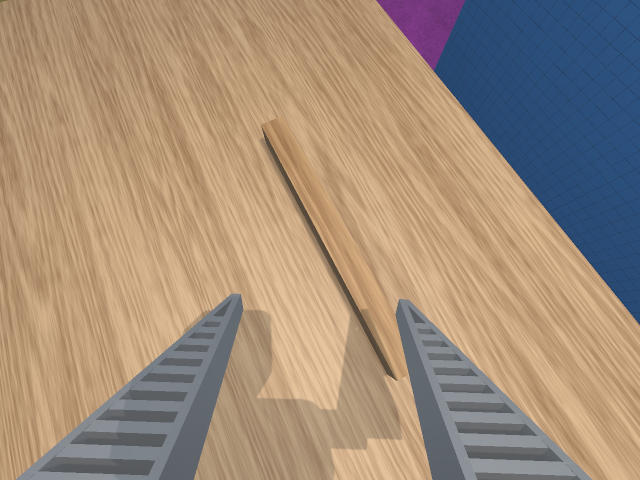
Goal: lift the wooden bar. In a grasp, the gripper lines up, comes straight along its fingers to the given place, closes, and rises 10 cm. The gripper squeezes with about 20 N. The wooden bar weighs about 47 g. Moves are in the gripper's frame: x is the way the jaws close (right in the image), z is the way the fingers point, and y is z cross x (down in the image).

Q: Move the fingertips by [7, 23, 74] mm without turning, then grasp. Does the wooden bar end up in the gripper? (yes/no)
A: yes
